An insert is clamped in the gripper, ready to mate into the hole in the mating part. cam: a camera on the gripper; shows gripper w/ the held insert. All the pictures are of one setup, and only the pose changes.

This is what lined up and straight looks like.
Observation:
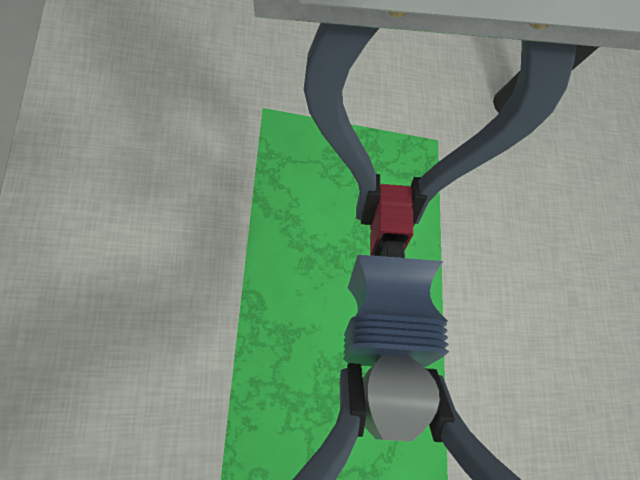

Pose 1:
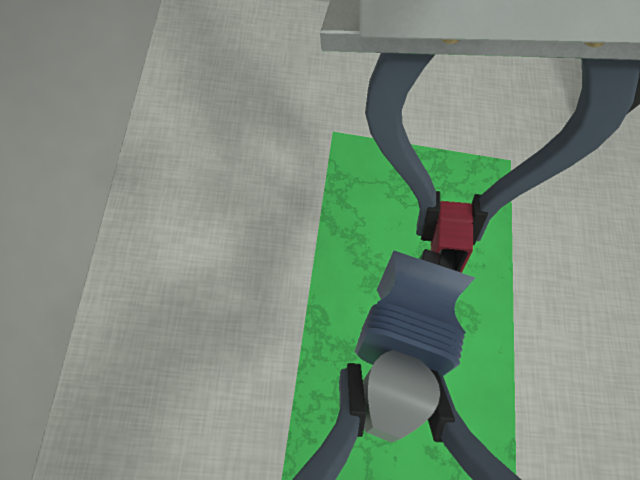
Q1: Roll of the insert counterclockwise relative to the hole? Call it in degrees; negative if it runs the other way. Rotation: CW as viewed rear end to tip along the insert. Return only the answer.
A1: -8

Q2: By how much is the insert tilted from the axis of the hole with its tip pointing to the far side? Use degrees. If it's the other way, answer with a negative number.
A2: 6

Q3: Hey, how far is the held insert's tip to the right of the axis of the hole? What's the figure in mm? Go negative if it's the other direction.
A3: -10
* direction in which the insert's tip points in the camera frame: [0.33, -0.80, 0.51]

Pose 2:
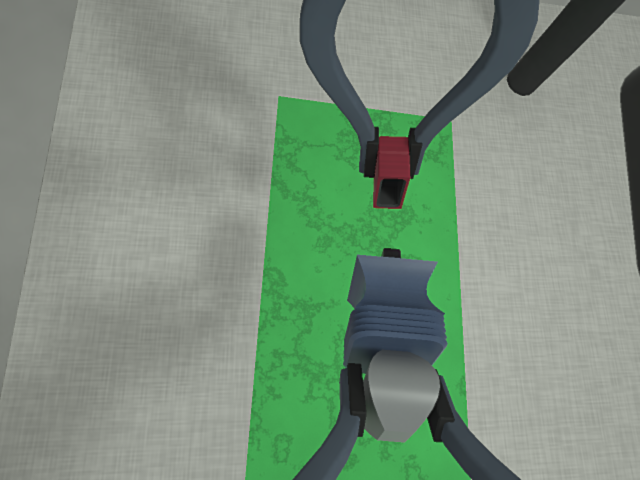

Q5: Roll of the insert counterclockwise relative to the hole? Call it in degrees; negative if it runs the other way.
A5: -4

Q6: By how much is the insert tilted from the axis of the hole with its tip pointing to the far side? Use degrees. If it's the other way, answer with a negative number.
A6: 11

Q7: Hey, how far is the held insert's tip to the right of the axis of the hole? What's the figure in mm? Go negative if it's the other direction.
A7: -2
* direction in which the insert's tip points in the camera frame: [0.06, -0.79, 0.61]

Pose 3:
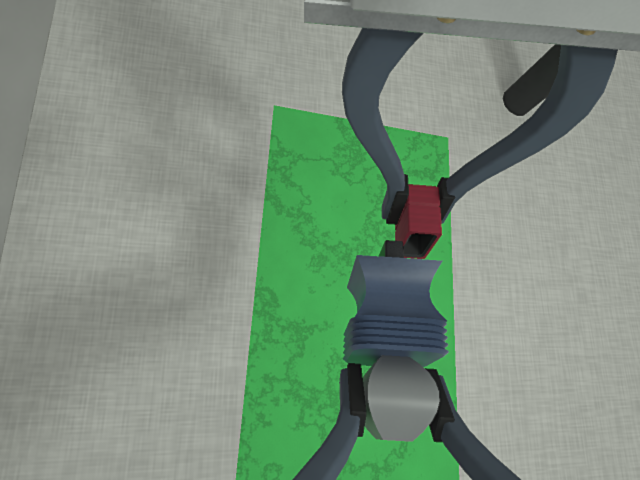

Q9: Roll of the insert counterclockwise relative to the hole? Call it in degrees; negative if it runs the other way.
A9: 0

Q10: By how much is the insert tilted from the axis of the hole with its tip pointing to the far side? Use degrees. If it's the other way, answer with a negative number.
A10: 0

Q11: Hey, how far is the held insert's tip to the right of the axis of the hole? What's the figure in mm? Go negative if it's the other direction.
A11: -12
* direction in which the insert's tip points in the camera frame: [0.05, -0.90, 0.43]

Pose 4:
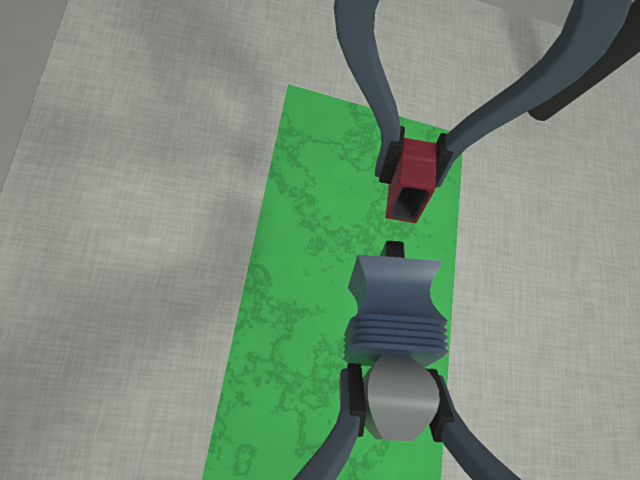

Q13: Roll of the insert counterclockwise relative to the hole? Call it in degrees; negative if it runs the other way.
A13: 1

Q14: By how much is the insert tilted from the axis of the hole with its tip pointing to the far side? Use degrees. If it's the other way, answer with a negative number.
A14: -1

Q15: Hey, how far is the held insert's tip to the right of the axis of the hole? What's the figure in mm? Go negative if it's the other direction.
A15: -6
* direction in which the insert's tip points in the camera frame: [0.06, -0.90, 0.44]
